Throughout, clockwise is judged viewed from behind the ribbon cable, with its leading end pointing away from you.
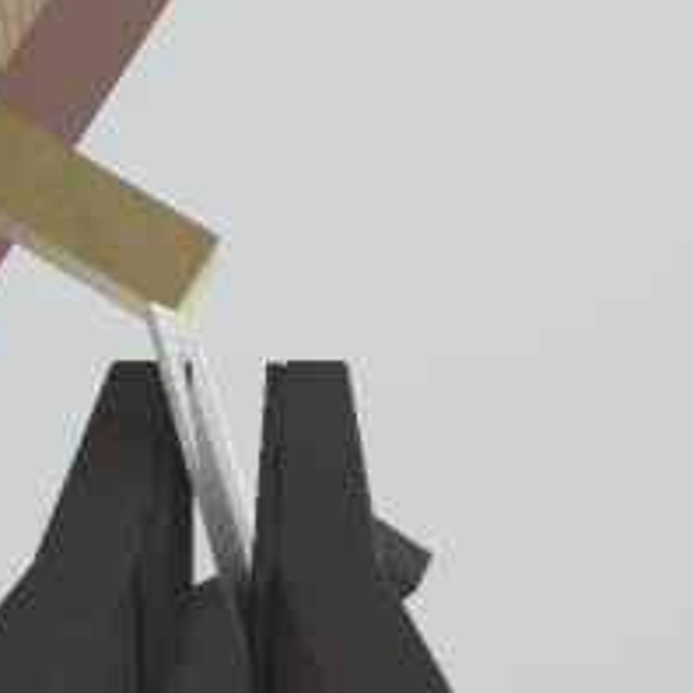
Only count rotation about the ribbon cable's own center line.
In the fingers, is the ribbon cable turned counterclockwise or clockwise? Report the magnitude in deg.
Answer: counterclockwise, 17°
